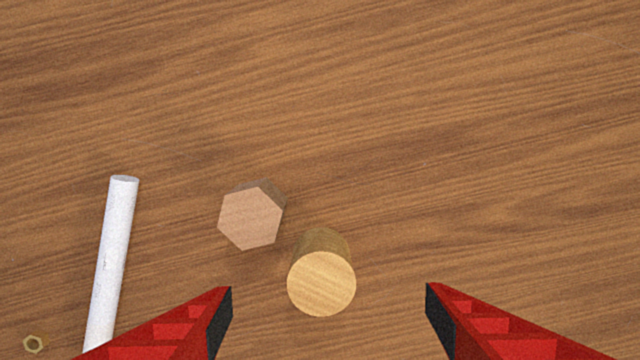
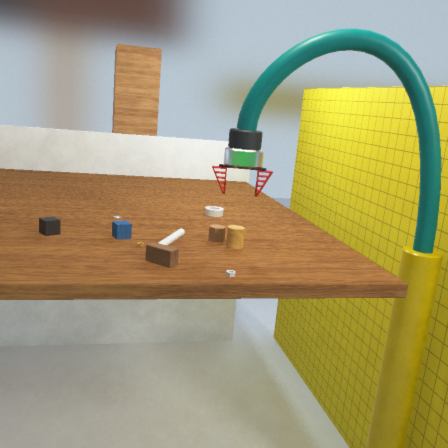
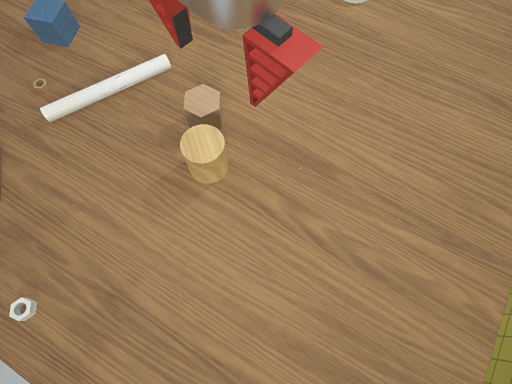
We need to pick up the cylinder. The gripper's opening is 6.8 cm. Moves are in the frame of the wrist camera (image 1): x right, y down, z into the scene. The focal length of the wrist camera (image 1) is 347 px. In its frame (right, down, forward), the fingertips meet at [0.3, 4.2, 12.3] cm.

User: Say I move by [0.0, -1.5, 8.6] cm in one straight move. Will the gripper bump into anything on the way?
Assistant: Yes.
